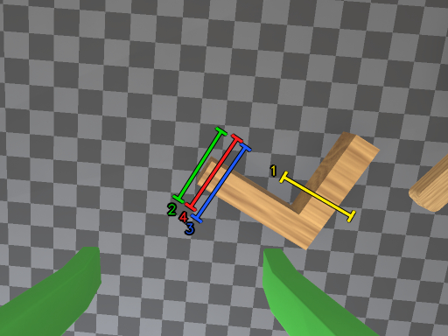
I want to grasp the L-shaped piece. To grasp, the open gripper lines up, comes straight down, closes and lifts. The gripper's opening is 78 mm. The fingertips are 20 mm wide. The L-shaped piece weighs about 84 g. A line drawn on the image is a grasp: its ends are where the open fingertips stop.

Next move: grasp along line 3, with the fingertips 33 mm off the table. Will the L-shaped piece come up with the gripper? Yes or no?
No
